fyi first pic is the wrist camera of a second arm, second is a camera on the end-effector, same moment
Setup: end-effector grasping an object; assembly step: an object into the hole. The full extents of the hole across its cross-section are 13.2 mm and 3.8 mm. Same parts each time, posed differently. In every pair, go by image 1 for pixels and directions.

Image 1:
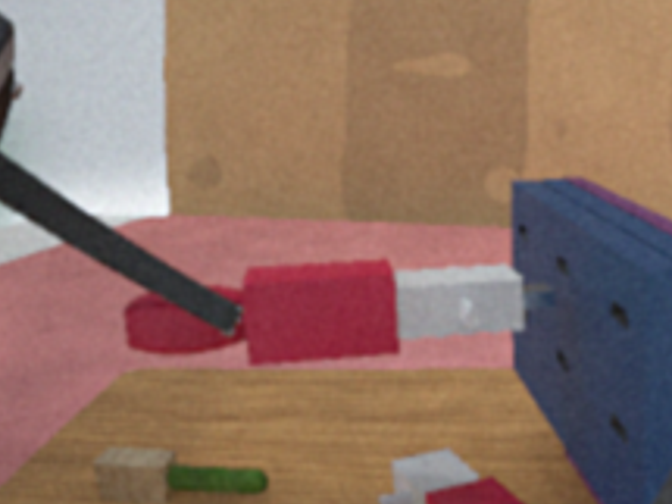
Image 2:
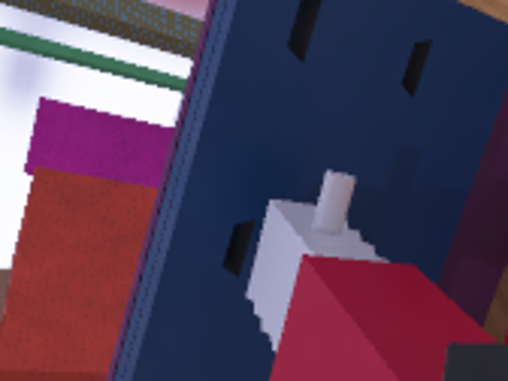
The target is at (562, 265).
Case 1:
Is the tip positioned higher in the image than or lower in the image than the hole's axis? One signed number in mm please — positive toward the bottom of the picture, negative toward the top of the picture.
6.8
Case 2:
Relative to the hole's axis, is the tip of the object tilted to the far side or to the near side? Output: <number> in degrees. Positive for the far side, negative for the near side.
1
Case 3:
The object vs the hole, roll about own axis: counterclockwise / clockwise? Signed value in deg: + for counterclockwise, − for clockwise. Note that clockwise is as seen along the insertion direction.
3
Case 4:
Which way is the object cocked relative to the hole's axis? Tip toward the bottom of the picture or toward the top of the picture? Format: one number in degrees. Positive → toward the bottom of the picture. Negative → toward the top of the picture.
0
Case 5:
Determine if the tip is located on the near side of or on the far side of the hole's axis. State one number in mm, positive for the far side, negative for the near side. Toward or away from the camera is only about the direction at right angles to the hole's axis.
-3.8
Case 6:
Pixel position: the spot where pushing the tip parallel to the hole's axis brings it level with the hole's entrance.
(567, 292)

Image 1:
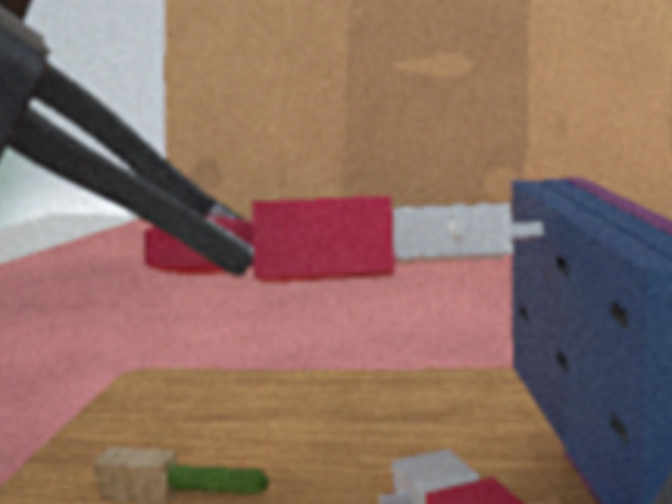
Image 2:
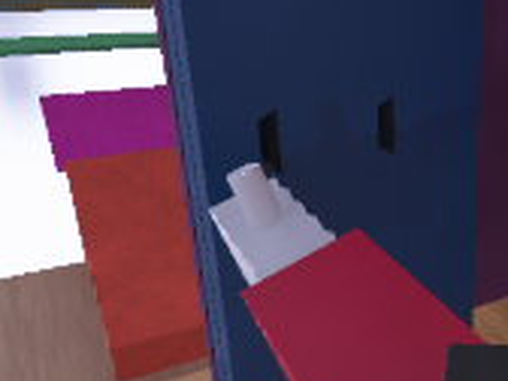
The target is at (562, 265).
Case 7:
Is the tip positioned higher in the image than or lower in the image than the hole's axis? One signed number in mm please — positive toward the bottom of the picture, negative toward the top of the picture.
-8.8
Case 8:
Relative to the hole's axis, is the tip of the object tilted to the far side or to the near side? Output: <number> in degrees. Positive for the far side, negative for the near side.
-2
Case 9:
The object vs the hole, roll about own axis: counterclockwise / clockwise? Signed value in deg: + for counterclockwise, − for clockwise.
18
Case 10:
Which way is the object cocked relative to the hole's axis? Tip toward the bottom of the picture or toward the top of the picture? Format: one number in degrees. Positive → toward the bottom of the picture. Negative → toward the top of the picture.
0
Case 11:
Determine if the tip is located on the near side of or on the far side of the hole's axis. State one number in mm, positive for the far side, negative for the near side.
11.9
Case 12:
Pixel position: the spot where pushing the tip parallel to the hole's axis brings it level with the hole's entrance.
(549, 230)

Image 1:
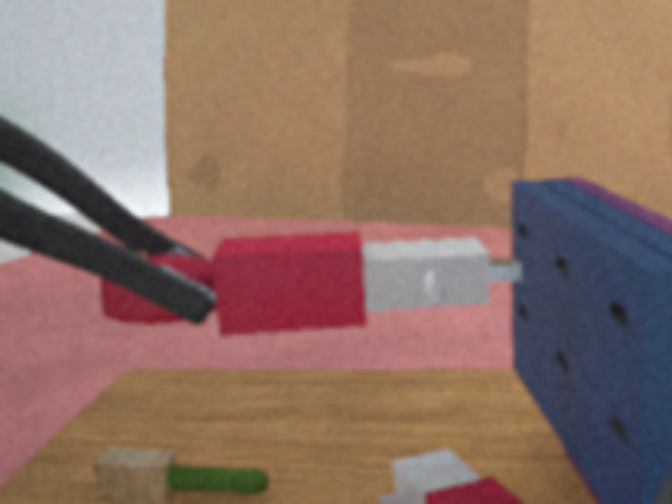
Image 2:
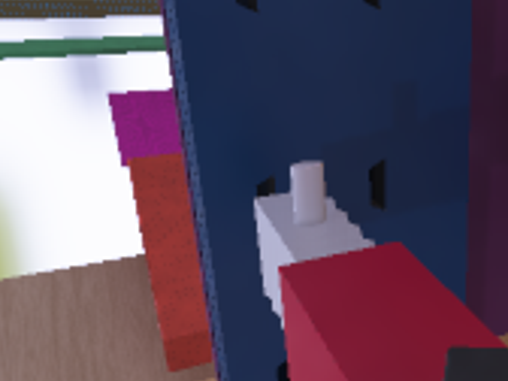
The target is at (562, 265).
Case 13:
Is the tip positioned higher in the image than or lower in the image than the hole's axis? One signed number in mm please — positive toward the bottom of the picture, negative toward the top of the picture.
0.0
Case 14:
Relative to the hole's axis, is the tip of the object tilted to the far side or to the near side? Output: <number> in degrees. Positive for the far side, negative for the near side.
0
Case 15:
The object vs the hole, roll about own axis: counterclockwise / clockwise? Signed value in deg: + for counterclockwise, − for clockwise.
0
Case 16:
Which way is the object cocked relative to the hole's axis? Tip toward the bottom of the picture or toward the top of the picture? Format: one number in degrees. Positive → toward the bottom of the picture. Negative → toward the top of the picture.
0
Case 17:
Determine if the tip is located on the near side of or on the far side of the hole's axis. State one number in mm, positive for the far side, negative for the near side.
0.0
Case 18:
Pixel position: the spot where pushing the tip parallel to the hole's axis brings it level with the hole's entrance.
(562, 265)

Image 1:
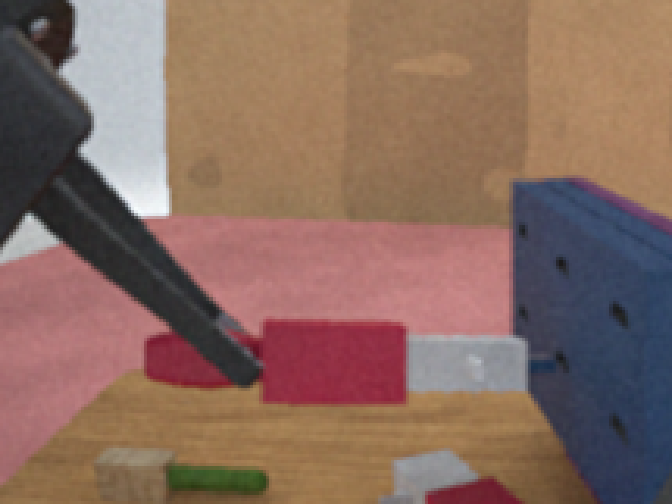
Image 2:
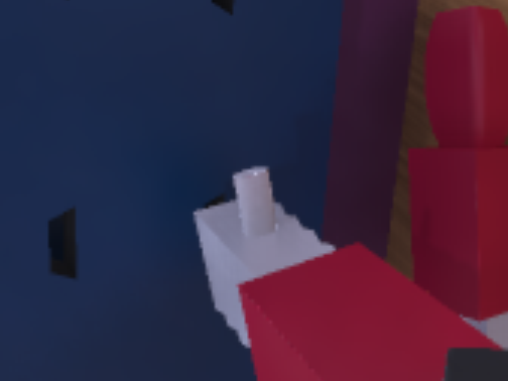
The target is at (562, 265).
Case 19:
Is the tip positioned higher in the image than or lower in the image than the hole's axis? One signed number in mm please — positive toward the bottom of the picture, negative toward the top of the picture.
24.2
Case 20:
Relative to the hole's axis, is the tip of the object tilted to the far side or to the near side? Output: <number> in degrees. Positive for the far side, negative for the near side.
3
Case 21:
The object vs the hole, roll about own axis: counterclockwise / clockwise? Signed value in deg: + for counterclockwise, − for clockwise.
12
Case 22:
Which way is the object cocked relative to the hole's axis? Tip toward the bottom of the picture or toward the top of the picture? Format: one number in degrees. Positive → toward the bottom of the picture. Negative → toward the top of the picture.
5
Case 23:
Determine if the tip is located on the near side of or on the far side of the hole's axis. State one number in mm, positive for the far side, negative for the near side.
7.8
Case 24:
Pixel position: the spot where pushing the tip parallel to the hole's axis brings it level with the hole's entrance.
(561, 361)

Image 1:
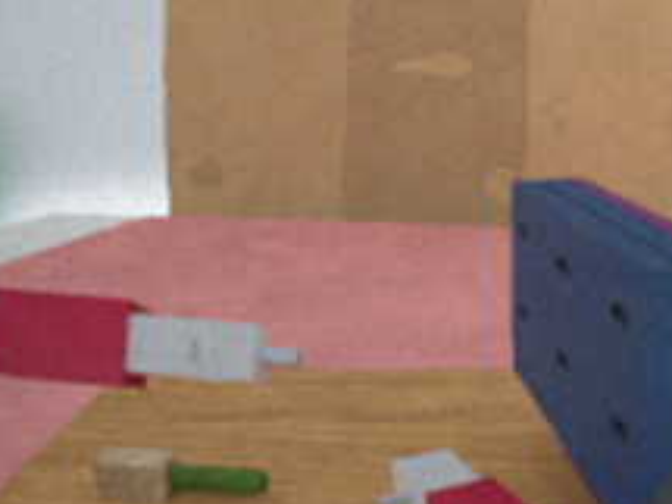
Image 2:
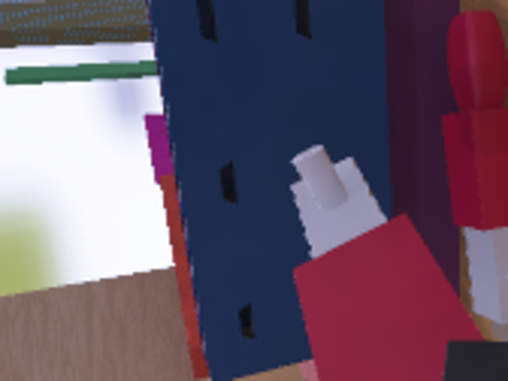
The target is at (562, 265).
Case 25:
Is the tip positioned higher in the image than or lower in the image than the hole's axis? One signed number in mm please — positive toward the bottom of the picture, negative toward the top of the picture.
17.4
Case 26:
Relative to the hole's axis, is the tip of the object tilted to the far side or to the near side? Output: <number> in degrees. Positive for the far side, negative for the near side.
-3
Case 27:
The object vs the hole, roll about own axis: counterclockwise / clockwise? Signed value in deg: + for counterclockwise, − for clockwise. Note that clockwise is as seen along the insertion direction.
23
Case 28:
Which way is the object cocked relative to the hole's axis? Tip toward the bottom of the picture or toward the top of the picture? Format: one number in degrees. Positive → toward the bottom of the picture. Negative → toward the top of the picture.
7
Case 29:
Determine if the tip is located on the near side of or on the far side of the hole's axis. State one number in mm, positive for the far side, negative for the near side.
-11.6
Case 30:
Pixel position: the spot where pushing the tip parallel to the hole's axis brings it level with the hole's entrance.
(579, 336)

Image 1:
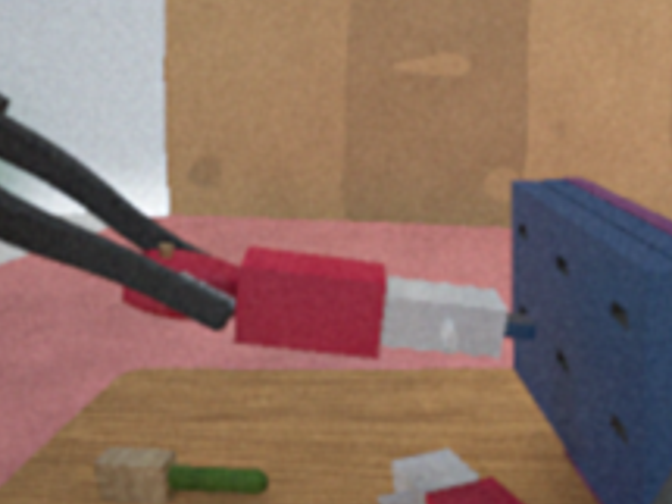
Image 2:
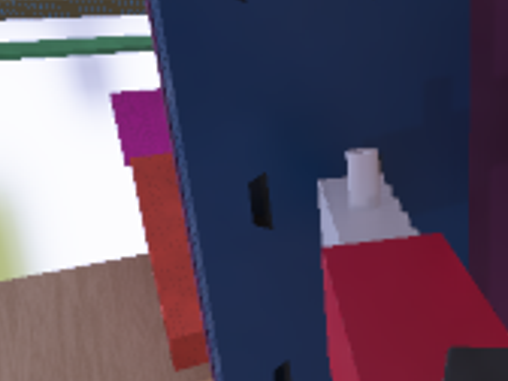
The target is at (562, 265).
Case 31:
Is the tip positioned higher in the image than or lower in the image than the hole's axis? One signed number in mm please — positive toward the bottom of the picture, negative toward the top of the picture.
14.7
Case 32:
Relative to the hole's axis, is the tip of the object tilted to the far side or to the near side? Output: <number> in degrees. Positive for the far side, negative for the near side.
2
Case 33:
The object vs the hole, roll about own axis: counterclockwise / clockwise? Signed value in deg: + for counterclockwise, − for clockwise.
-1
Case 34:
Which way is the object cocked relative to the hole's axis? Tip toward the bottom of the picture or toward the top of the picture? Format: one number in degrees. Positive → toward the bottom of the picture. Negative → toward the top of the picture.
10
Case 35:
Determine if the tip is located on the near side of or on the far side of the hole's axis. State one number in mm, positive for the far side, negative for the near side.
4.9
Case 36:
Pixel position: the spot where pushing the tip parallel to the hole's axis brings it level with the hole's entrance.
(561, 324)
